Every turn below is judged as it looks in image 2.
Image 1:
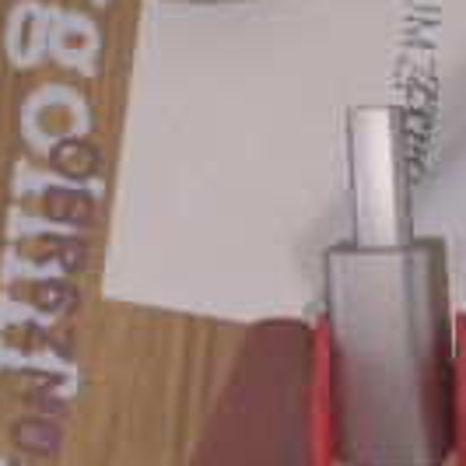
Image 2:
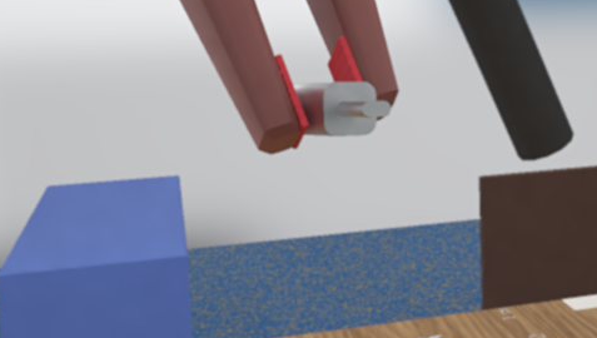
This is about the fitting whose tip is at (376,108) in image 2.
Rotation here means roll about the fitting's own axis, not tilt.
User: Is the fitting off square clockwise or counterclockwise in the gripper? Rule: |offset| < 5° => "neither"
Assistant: clockwise

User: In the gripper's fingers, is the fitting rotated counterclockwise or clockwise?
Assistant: clockwise
